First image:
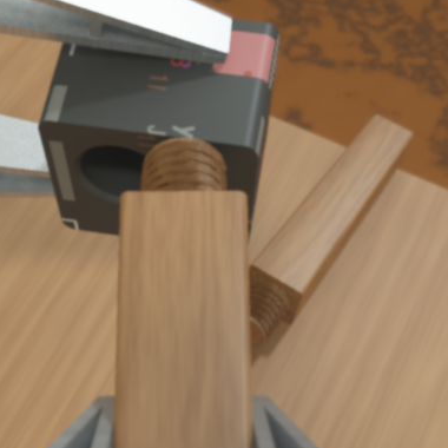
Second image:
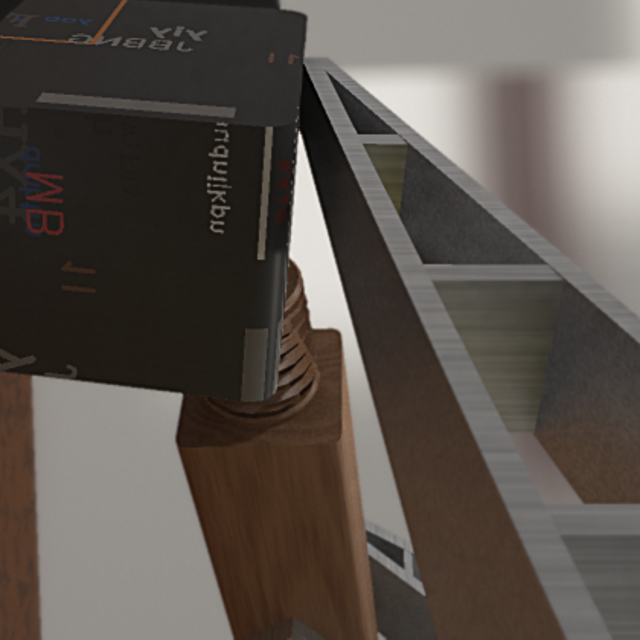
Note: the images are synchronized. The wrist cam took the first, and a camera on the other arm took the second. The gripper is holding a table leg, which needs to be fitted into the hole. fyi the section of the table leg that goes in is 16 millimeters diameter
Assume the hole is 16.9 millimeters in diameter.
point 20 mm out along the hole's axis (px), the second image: (154, 457)
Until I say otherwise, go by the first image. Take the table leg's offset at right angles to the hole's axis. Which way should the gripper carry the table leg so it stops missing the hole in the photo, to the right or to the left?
It should carry it to the left.
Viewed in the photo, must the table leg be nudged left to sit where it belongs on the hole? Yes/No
Yes
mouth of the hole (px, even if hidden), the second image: (158, 312)
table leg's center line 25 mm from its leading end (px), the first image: (183, 269)
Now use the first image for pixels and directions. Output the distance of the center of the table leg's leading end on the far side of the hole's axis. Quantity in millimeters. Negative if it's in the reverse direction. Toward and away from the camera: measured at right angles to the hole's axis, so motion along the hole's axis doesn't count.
-10.8
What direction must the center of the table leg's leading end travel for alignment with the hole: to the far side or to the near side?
far side
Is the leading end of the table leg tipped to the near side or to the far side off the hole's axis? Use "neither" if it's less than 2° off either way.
far side
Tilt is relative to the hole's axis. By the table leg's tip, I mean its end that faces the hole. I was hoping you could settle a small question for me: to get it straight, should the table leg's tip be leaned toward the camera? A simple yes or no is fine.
Yes
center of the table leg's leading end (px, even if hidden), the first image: (183, 168)
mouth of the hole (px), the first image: (120, 176)
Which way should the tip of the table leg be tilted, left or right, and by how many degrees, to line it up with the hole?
Right, 8 degrees
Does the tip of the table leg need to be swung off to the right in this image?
Yes.
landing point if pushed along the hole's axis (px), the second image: (241, 264)
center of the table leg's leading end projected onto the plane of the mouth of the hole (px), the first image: (185, 158)
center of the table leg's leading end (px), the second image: (240, 281)
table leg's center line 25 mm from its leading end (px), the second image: (270, 427)
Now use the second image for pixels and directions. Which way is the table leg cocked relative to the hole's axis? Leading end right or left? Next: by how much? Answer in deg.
12° left
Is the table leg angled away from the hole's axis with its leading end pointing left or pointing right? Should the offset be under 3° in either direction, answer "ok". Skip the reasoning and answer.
left
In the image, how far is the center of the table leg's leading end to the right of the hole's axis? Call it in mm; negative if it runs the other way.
9.7
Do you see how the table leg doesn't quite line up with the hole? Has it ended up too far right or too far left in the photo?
It's ended up too far right.
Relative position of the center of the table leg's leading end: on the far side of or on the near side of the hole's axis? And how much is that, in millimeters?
12.5 mm to the far side
